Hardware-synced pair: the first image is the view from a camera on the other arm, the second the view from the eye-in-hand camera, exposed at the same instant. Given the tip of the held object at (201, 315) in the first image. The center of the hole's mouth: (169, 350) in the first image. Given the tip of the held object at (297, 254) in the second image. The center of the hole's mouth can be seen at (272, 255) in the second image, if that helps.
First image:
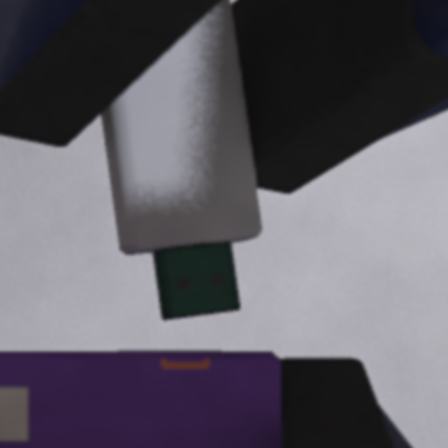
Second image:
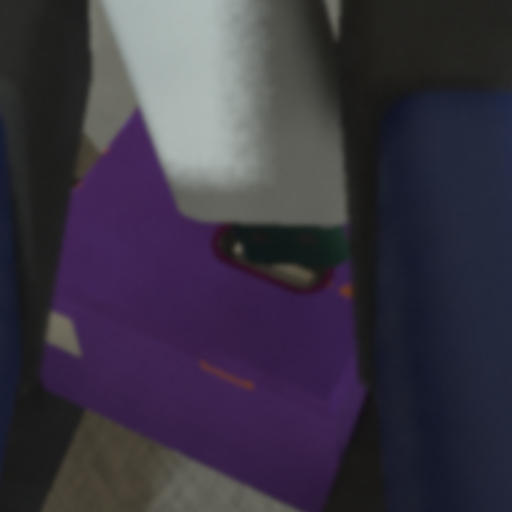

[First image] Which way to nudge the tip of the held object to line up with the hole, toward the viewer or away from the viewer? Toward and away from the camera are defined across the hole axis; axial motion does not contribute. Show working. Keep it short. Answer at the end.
The first image: leading end at (201, 315), hole at (169, 350)
The second image: leading end at (297, 254), hole at (272, 255)
Let g be the gap along the axis, d the offset away from the first image's camera, and s the offset to the right in the first image
s ≈ 3.2 mm
In the first image it looks 3.4 mm out along the axis: 1.0 g = 3.4
In the second image it looks -0.2 mm out along the axis: 0.61 g + 0.63 d - 0.48 s = -0.2
Solving: g = 3.4 mm, d = -1.2 mm
Answer: away
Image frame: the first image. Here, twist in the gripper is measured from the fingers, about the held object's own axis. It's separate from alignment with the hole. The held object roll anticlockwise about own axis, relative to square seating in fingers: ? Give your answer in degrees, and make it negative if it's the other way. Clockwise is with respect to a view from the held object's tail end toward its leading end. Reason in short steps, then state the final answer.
Across its leading end, its midline runs from (162, 321) to (240, 310)
Square in the fingers, that would run from (166, 320) to (236, 311)
So it's rolled about 13° clockwise
Answer: -13
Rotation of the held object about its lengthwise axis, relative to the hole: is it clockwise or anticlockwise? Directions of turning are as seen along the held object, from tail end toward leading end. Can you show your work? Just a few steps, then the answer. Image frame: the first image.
Across its leading end, its midline runs from (162, 321) to (240, 310)
Matched to the hole, that would run from (160, 321) to (242, 310)
So it's rolled about 16° anticlockwise
Answer: anticlockwise
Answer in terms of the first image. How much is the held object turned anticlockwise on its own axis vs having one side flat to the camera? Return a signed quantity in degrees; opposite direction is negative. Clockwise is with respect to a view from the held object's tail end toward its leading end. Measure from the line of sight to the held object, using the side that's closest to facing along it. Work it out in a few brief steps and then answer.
Across its leading end, its midline runs from (162, 321) to (240, 310)
Square to the camera, that would run from (160, 321) to (242, 310)
So it's rolled about 18° anticlockwise
Answer: +18
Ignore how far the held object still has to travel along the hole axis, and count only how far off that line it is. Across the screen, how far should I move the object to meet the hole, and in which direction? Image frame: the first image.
3.2 mm to the left
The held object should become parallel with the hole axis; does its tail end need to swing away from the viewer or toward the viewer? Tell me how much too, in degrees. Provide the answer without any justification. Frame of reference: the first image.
1° away
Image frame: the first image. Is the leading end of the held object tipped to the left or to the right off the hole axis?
right
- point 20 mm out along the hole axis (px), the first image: (169, 152)
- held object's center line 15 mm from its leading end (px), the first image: (180, 166)
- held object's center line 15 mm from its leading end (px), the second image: (249, 111)
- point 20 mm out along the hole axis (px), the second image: (243, 74)
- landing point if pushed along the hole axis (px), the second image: (301, 283)
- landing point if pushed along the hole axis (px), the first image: (201, 350)
